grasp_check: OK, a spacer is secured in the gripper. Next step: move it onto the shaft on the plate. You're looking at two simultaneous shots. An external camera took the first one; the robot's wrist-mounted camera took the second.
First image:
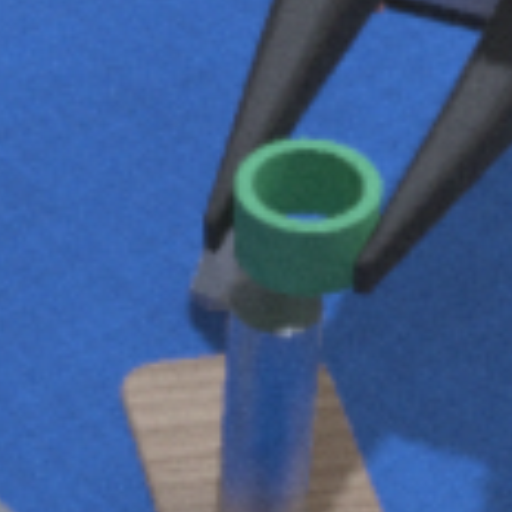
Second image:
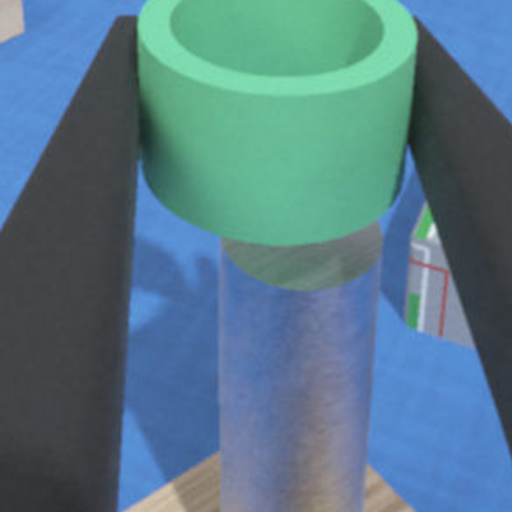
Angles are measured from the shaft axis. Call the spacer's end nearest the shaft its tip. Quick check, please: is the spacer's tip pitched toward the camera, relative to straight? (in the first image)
No
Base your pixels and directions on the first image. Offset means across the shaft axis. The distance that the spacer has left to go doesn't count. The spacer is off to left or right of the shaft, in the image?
Right
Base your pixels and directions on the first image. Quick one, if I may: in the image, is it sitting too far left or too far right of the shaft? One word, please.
right
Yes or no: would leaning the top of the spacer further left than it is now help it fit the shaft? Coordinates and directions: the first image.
no
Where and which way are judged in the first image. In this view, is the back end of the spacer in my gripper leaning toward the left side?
Yes
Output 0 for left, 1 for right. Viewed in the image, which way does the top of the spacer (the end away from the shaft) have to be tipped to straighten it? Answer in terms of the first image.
1
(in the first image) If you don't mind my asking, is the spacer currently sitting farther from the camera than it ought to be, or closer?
farther
